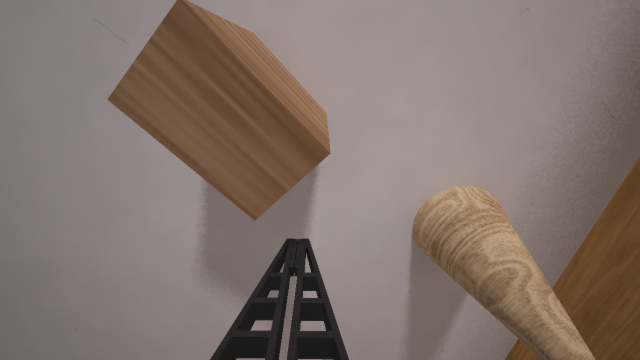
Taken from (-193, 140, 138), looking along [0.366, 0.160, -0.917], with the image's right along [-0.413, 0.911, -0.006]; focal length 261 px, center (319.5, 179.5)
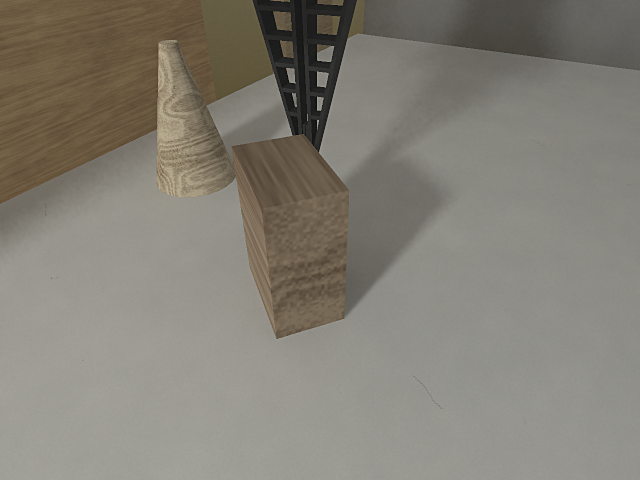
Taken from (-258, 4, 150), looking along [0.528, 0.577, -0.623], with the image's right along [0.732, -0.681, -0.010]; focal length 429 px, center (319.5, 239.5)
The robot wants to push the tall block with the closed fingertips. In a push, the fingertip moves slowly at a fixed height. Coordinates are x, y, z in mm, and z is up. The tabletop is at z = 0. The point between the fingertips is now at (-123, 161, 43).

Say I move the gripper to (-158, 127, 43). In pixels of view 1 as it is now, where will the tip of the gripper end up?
(251, 142)

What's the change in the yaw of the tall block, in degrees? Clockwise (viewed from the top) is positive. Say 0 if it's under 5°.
8
